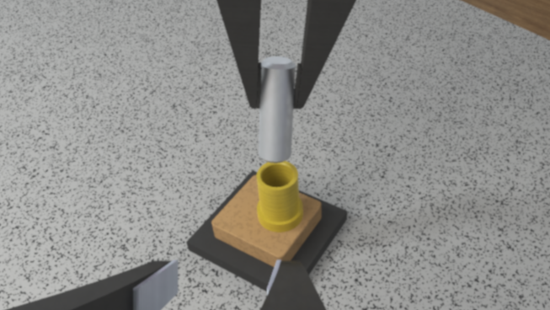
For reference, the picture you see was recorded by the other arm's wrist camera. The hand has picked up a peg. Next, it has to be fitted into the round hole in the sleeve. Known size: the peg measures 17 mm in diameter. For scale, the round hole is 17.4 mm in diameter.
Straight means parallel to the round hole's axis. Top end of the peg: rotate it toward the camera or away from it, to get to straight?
Toward
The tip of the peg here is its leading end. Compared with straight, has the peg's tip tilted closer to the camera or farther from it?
Closer to the camera.
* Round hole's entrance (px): [277, 174]
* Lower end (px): [274, 157]
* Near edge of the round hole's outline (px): [278, 186]
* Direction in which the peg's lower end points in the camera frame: [-0.06, 0.89, 0.45]
